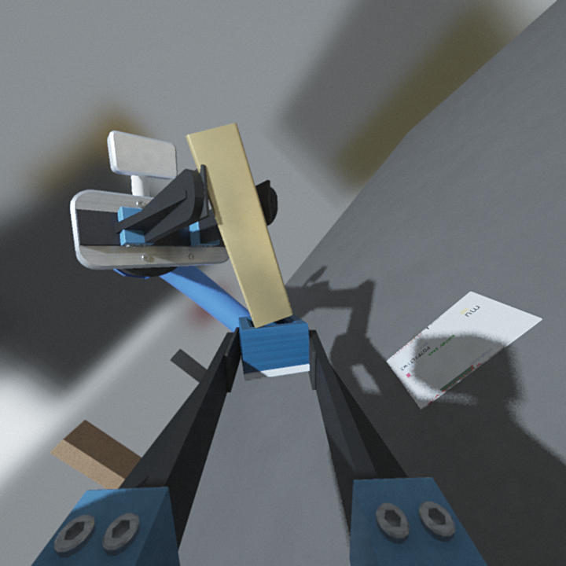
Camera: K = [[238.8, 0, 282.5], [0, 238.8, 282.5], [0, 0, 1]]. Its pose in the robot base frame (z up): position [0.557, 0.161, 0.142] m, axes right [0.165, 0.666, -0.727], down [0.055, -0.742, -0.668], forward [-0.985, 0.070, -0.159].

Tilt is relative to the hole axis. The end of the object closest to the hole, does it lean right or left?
It leans right.
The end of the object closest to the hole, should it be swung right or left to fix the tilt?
It should be swung left.
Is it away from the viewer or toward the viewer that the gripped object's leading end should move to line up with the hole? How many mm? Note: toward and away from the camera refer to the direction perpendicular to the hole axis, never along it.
Hard to tell from this view: somewhere between 4.0 mm toward and 8.0 mm away. I'd look again from closer, or from another side.
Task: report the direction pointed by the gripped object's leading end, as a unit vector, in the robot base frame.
[-0.23, -0.47, -0.85]
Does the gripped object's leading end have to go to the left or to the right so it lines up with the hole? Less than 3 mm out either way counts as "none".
none
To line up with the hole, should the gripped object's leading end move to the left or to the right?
left
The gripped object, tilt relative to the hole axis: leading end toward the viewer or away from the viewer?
away
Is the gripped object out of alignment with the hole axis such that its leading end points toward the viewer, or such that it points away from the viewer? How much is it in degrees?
away, 15°
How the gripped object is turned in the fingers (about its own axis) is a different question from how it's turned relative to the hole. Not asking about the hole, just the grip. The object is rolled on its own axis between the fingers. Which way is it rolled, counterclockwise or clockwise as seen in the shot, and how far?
Clockwise, 30°
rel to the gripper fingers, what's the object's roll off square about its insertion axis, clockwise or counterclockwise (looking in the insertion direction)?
clockwise
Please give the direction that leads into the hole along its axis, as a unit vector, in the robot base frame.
[0.00, -0.70, -0.72]
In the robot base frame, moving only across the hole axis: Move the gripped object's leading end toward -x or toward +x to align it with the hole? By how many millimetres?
Hard to tell from this view: probably between 8.0 mm -x and 2.0 mm +x. A closer look or another angle would help.
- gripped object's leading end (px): (271, 313)
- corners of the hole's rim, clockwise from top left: (249, 318), (283, 314), (292, 321), (253, 326)
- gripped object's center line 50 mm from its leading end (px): (240, 219)
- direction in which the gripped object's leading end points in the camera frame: [0.27, 0.91, 0.33]
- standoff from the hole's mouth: 4.8 mm
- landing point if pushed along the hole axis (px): (271, 322)
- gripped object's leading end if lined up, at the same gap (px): (269, 311)
